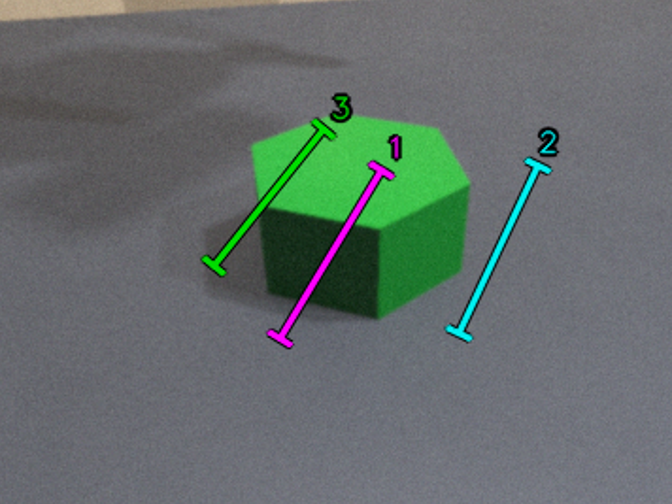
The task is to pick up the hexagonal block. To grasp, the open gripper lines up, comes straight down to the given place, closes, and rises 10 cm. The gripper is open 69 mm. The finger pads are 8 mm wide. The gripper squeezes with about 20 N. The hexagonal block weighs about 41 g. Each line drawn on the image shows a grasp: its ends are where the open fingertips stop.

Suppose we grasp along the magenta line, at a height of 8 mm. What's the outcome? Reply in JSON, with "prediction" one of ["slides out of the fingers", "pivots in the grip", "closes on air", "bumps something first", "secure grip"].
{"prediction": "secure grip"}
